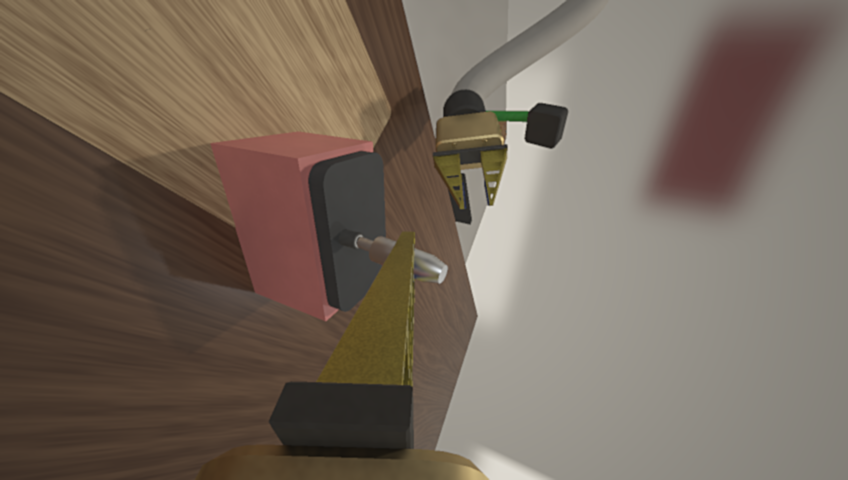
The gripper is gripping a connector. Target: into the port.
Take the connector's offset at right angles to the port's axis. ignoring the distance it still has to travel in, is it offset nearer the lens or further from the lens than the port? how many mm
nearer the lens, 44.9 mm
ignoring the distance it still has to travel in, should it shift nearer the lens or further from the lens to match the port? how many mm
further from the lens, 44.9 mm
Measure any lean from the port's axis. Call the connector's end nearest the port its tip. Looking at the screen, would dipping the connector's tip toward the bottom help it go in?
Yes
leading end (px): (359, 241)
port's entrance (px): (359, 241)
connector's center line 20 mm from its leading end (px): (393, 255)
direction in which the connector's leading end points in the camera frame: [-0.88, -0.31, 0.37]
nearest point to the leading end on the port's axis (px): (398, 252)
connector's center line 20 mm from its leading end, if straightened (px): (395, 251)
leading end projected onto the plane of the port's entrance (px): (310, 228)
